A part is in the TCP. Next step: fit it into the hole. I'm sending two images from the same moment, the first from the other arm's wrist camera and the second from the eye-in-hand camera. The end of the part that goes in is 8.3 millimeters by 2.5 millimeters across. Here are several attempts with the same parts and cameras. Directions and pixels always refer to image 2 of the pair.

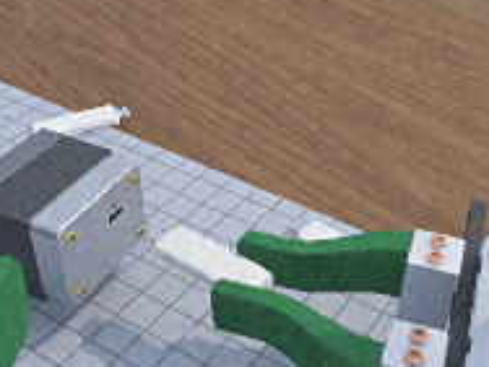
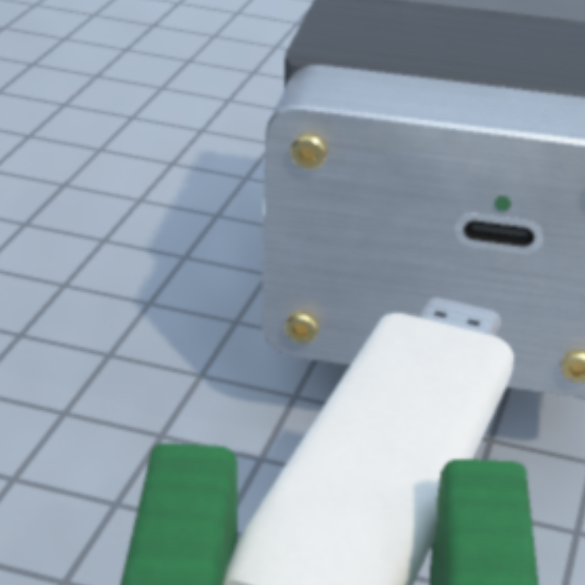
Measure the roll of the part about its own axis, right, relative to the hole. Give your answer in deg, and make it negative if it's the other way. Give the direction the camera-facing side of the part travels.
0

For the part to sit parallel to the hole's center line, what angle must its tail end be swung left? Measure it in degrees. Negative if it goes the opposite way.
-11

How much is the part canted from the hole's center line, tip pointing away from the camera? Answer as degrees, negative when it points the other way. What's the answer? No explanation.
1

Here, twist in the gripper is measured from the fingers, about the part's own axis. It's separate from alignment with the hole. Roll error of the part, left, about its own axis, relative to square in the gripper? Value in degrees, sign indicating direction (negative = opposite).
0
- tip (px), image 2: (464, 312)
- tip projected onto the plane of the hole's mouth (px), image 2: (480, 227)

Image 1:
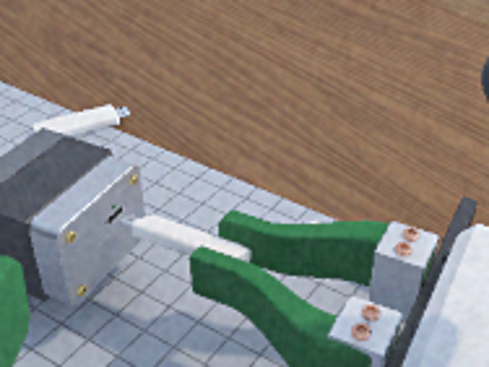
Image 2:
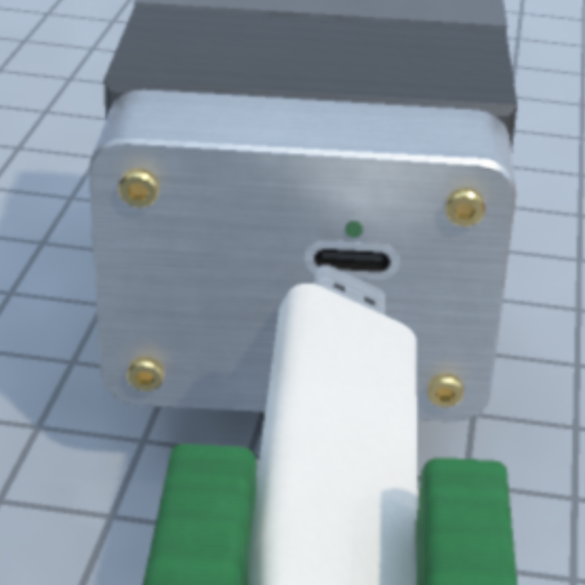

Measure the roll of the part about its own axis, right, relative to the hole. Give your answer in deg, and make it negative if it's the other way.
25

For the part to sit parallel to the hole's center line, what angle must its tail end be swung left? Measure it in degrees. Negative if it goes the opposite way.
0

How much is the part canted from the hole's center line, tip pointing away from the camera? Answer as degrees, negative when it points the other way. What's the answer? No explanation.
0

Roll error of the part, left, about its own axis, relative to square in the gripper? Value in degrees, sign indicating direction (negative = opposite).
-25
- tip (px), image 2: (350, 285)
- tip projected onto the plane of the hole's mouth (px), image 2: (351, 260)
